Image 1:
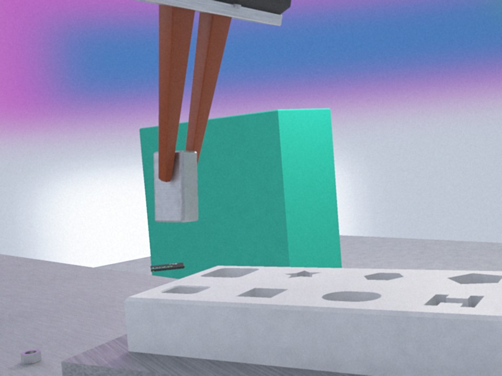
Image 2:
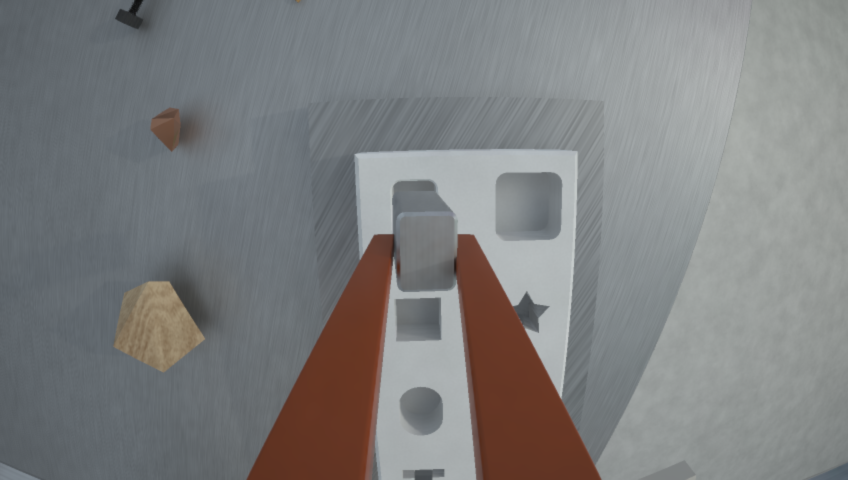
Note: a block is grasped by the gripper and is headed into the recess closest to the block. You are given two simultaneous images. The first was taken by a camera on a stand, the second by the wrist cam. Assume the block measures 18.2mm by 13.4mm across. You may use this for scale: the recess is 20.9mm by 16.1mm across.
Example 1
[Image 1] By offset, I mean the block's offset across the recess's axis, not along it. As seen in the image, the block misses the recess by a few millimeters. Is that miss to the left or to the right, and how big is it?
To the left, 1.2 mm
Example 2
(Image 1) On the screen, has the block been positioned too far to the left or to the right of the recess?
It has been positioned too far to the left.
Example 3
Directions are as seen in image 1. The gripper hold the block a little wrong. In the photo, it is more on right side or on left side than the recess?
Left side
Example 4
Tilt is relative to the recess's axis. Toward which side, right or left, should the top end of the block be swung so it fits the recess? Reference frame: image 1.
left
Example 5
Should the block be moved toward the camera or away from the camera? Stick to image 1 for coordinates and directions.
toward the camera
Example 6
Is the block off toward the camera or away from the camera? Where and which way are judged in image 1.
away from the camera
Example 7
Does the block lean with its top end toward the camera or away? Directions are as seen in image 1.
away
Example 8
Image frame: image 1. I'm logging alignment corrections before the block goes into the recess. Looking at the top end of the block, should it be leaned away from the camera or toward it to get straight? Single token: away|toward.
toward
